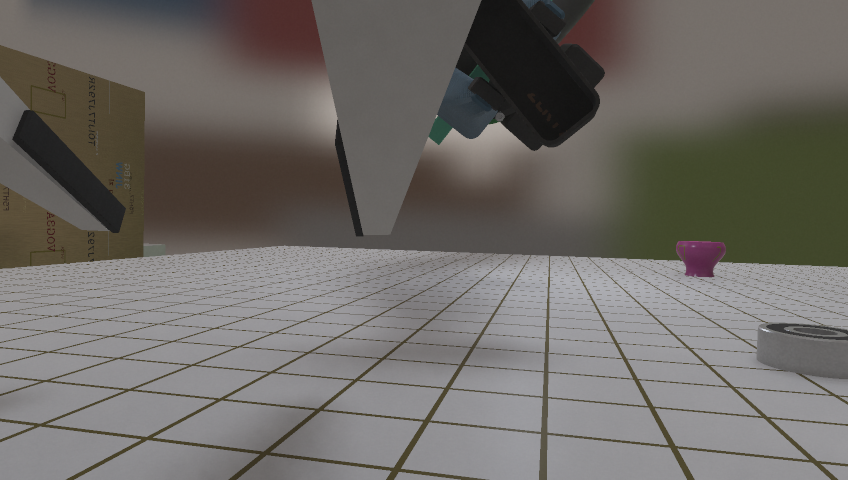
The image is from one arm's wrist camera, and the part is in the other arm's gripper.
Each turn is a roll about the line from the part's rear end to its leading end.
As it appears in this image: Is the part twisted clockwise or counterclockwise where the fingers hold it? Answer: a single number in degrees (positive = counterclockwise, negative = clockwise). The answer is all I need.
-12
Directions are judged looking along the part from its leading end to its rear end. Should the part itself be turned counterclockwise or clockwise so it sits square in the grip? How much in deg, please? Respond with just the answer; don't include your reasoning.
counterclockwise, 12°
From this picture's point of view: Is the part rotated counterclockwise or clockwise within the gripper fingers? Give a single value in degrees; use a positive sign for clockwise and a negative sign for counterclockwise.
12
